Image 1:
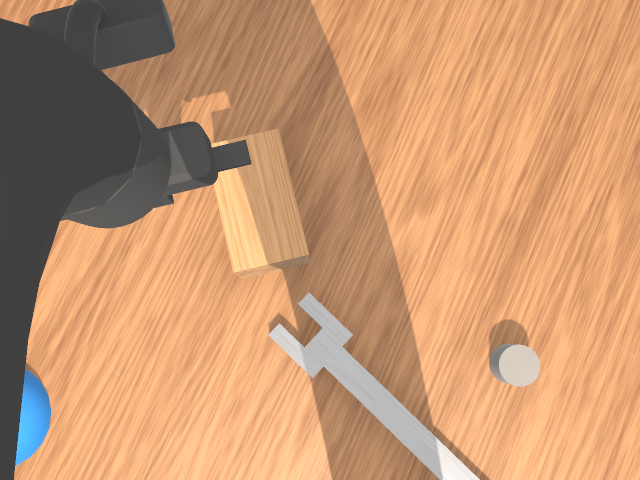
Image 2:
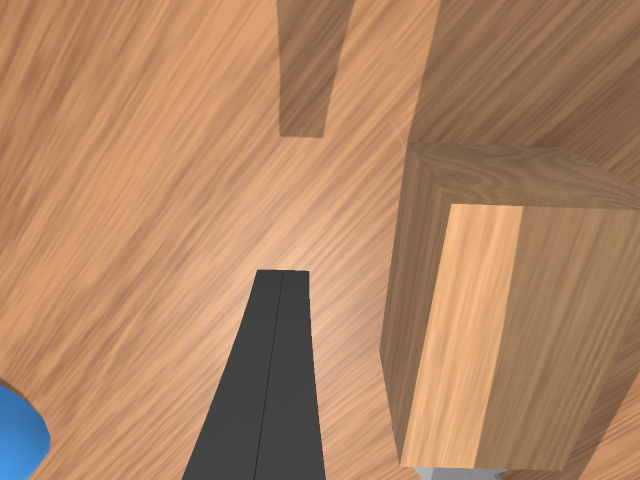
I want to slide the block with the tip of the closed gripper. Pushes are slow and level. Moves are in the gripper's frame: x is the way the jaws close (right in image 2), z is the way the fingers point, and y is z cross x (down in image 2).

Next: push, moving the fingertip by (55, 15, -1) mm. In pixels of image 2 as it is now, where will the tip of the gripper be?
(475, 327)

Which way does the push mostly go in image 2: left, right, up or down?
right

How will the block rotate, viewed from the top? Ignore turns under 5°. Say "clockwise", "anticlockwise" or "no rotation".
no rotation
